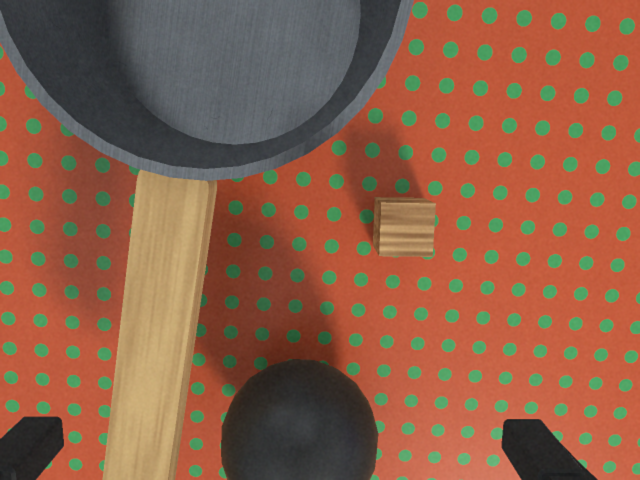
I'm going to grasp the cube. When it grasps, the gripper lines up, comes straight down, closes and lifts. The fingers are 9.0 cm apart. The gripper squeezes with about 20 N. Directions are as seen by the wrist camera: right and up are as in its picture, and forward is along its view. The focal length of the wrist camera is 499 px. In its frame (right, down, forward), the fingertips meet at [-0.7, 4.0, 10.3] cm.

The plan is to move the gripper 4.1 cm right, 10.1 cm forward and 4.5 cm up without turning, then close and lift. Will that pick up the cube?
Yes.

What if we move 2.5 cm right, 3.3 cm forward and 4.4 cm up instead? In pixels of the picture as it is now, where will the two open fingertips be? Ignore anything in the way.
[217, 223] and [549, 226]

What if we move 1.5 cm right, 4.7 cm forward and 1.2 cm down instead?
[194, 409] and [493, 411]
